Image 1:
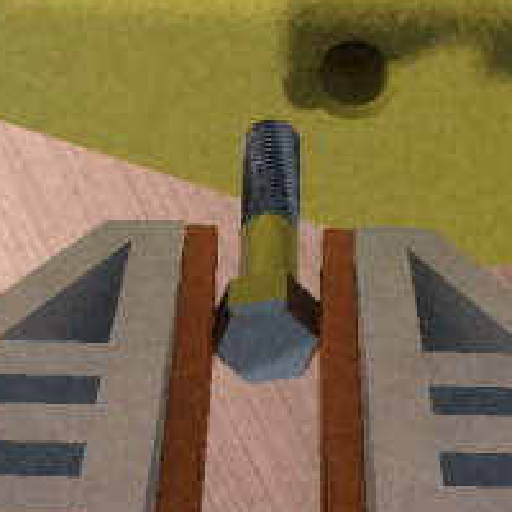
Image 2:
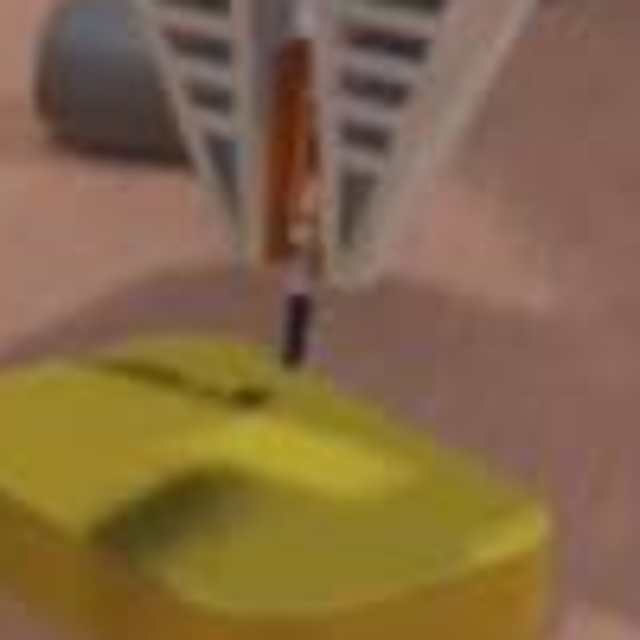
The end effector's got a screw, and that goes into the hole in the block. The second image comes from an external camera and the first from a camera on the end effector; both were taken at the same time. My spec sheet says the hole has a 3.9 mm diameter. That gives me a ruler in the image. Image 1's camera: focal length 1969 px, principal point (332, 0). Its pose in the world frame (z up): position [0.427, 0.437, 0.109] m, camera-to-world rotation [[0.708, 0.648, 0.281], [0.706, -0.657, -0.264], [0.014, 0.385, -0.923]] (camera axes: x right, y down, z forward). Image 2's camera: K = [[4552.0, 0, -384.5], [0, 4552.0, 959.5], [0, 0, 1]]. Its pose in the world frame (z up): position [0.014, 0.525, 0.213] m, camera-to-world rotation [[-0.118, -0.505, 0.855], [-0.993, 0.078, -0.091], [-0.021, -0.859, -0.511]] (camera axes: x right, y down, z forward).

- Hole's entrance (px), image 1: (354, 77)
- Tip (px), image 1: (271, 140)
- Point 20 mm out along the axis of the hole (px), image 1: (364, 265)
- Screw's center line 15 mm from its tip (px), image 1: (266, 322)
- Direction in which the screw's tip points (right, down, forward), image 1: [-0.01, -0.50, 0.87]
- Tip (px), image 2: (291, 367)
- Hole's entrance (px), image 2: (244, 392)
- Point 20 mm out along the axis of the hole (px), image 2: (254, 218)
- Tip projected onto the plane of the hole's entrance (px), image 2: (290, 395)
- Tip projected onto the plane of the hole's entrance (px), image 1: (272, 112)
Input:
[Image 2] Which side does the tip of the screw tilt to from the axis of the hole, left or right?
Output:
Left
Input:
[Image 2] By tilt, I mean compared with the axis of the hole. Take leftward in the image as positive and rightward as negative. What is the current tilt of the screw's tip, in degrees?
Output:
3.8°
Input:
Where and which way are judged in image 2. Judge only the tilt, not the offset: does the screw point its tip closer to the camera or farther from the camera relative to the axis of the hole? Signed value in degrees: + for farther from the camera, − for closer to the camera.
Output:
-6.4
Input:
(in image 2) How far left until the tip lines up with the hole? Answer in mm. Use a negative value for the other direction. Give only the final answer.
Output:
+4.9
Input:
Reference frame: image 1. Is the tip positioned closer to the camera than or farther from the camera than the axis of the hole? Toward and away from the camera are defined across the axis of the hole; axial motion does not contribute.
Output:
Farther
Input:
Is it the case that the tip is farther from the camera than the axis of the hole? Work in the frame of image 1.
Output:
Yes
